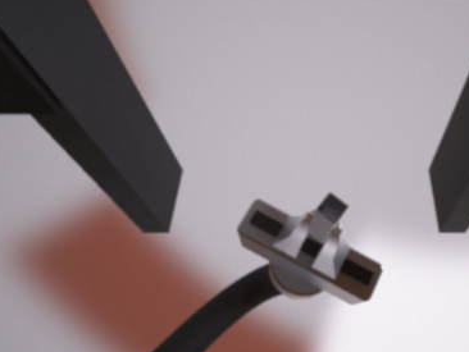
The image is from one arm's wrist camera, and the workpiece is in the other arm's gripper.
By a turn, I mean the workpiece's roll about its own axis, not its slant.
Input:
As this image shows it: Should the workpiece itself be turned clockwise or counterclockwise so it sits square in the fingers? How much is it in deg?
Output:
10° counterclockwise
